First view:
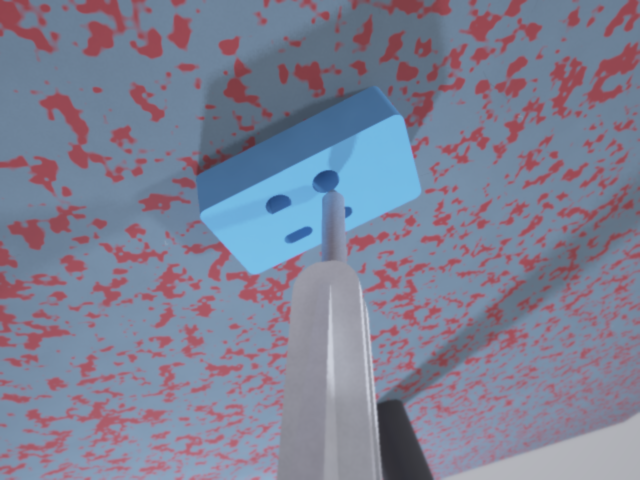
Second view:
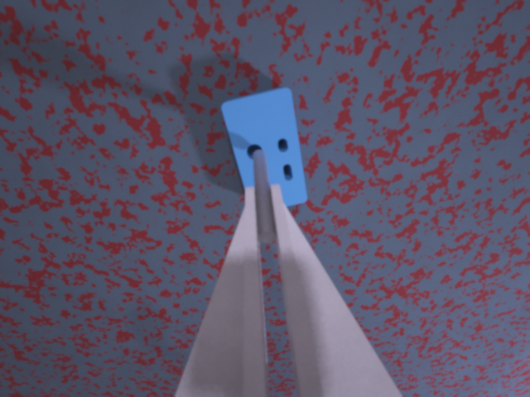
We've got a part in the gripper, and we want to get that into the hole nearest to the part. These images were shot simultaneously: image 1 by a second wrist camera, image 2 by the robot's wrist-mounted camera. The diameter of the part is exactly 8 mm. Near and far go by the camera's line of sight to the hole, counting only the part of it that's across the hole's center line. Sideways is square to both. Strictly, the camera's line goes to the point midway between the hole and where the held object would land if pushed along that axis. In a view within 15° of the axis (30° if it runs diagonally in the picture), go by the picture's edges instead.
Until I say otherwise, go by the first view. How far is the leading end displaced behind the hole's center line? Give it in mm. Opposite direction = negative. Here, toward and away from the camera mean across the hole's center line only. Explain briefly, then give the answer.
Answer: The first view: leading end at x=333, y=190, hole at x=325, y=181
The second view: leading end at x=258, y=151, hole at x=254, y=152
Let g be the gap along the axis, d the offset away from the first view's camera, and s the offset to the right in the first view
s ≈ 0.9 mm
In the first view it looks 4.1 mm out along the axis: 0.66 g + 0.75 d = 4.1
In the second view it looks 2.7 mm across the axis (right is positive): 0.99 d - 0.15 s = 2.7
Solving: g = 3.0 mm, d = 2.9 mm
Final answer: 2.9
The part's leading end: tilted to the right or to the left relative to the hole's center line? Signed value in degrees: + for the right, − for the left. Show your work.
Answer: Leading end at x=333, y=190
30 mm back along its center line: x=333, y=255
If it were straight, that would be at x=360, y=249
The difference has a component of 27.2 px to the left
At about 3.17 px/mm, that's 27.2 / 3.17 = 8.6 mm
Its back end leans asin(8.6 / 30) = 17° that way, so its leading end points to the right
Final answer: 17
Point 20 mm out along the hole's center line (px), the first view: x=342, y=218
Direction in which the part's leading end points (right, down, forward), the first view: [0.01, -0.76, 0.65]
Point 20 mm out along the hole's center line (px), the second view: x=255, y=161
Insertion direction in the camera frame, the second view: [-0.07, -0.45, 0.89]
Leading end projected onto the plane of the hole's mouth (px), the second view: x=258, y=149
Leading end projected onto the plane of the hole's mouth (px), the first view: x=330, y=185
